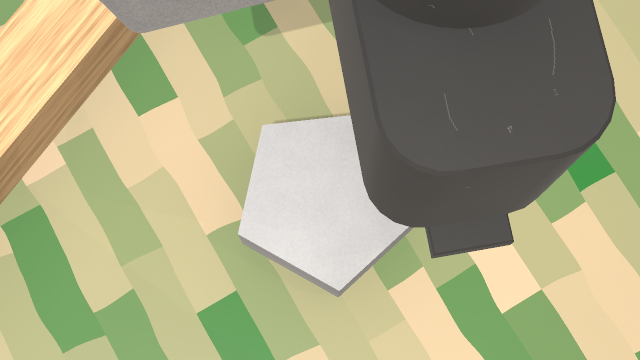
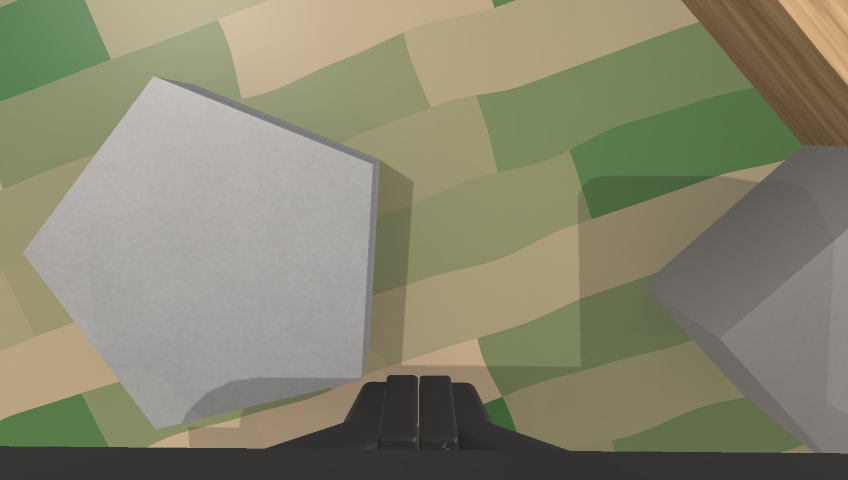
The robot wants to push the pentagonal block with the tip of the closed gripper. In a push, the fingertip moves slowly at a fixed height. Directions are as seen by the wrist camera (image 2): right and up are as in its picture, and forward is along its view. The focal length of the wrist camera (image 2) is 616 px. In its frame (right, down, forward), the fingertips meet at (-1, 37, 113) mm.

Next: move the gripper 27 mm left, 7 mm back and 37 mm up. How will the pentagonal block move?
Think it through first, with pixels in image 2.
The push goes from (418, 440) to (263, 236).
In image 2, it goes mostly up.
The center of mass is at (230, 255). Projected to the push's height, it's at (225, 258).
The push's line passes right of the center of mass.
Pushing up, right of the center of mass, turns it counterclockwise.
Answer: It slides, and turns counterclockwise by about 25° (seen from above).

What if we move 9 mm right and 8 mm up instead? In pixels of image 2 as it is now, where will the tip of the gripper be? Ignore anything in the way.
(464, 395)
